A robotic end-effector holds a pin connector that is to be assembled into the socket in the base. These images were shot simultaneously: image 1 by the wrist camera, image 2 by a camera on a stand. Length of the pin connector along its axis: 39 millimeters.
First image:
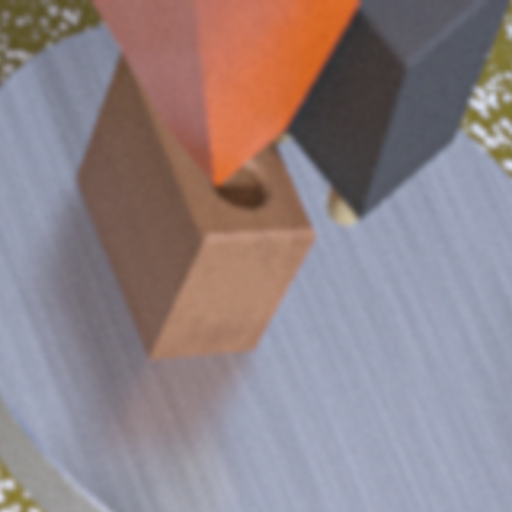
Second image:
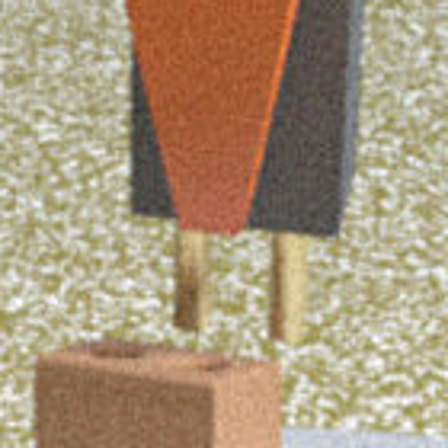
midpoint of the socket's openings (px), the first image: x=221, y=138
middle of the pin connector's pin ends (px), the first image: x=310, y=164
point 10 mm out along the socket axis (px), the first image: x=265, y=40
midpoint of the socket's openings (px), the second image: x=157, y=358
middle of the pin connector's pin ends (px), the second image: x=238, y=326
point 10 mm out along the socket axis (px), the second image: x=158, y=240
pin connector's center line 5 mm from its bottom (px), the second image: x=239, y=280
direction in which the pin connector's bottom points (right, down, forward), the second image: [0.07, 0.73, 0.68]
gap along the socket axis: 2 mm
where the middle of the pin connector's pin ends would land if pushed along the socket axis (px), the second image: x=237, y=354
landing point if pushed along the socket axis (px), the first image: x=300, y=185

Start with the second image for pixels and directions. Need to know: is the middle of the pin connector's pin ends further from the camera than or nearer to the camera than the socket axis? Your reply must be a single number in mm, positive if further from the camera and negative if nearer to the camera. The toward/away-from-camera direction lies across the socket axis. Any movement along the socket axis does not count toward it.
2

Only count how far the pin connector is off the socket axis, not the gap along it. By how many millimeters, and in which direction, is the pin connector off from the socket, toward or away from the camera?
2 mm away from the camera

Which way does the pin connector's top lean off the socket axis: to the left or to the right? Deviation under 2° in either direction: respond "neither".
neither

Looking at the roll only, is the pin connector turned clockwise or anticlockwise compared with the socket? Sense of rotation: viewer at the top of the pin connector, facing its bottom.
anticlockwise

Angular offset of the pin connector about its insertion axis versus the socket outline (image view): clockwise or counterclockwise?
counterclockwise

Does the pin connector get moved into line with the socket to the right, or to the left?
left

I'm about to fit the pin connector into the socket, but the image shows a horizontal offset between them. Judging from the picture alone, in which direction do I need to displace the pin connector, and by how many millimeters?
Left, 7 mm.

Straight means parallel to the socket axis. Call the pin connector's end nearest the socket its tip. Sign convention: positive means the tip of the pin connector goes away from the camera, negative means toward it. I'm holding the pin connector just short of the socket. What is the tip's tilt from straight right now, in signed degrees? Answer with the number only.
28

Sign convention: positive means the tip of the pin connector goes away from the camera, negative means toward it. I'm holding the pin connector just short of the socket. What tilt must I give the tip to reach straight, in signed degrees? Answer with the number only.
-28

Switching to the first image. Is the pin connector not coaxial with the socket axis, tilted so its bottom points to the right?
yes

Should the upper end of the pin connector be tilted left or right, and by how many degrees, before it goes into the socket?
Right, 7 degrees
